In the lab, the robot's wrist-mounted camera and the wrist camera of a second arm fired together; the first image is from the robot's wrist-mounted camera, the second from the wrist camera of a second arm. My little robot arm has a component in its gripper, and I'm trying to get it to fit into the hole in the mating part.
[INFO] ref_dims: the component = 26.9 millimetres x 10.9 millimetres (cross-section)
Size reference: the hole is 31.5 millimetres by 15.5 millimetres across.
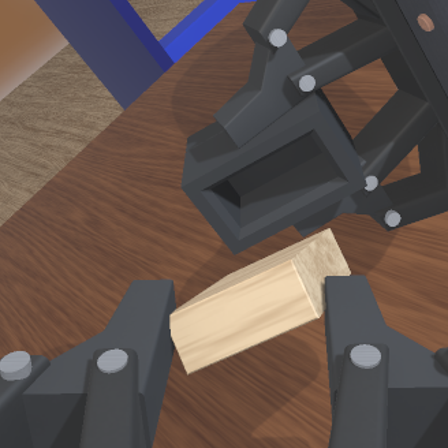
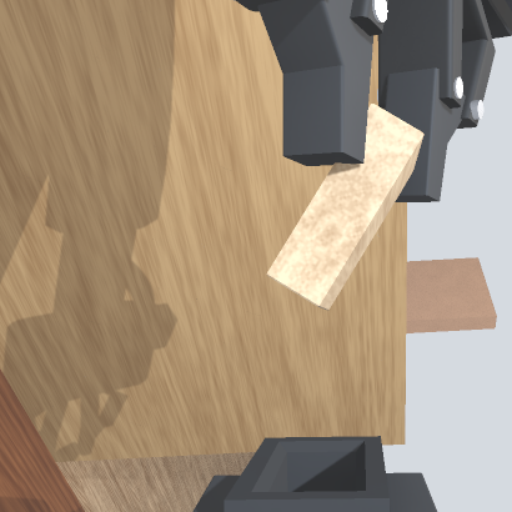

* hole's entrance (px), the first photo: (274, 186)
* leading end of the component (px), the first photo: (288, 273)
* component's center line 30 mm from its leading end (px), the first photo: (248, 309)
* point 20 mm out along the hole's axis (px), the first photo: (279, 231)
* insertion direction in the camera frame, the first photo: [-0.06, -0.42, 0.90]
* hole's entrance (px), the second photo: (316, 462)
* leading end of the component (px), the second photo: (300, 295)
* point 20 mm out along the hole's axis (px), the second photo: (314, 361)
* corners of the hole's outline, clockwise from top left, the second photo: (286, 443), (355, 442), (354, 487), (264, 488)
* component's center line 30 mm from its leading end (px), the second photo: (379, 166)
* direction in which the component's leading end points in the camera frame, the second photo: [-0.52, 0.85, -0.02]
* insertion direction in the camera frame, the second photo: [0.02, 1.00, 0.01]
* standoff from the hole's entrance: 33.3 mm
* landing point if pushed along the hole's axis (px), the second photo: (303, 462)
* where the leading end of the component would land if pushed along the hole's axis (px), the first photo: (279, 193)
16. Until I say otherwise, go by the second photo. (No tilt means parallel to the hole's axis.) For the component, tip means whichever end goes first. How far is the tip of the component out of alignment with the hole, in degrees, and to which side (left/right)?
32 degrees, left
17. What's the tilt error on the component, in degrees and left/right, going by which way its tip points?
32° left
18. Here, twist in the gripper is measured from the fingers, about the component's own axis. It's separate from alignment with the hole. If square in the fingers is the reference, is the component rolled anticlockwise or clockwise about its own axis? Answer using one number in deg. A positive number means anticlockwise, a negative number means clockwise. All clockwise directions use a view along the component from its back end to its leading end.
25
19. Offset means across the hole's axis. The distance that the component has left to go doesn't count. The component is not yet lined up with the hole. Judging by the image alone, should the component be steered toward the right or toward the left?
Toward the right
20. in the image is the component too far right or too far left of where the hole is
too far left
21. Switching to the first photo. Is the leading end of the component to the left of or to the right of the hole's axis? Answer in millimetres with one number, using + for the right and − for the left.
1.1
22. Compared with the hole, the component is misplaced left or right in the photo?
Right
